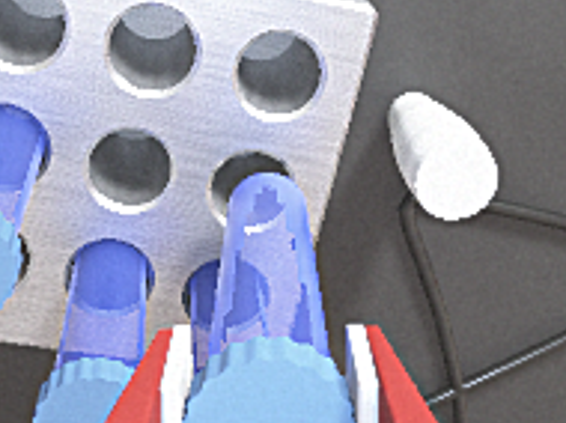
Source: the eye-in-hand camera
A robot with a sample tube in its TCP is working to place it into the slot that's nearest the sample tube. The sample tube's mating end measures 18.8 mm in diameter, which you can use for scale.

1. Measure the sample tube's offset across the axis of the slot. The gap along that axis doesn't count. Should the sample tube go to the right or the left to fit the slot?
It should go to the left.
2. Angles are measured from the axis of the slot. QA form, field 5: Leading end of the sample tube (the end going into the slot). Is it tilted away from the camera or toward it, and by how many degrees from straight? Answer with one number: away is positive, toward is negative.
10°
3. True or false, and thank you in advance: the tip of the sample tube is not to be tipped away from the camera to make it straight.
True
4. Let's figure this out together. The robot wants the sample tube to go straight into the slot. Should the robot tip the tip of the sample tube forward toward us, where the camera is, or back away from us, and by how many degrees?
Forward toward us, 10 degrees.
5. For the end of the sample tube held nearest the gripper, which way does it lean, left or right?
left
